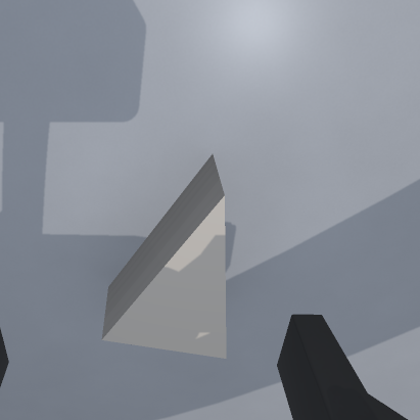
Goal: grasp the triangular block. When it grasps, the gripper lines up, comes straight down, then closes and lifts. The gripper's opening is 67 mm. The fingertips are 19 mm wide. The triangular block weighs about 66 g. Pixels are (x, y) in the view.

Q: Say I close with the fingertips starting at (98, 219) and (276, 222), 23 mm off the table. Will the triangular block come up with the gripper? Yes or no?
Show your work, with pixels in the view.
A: Way in: clear.
The fingers overlap it by 9 mm from their tips.
Width at the pads: 17 mm
Once gripped, the pads press on it about 20° from head-on.
Weight: about 66 g
Center of mass: (179, 279), 36 mm horizontally from the middle of where it's gripped
The pads can hold that.
Answer: Yes
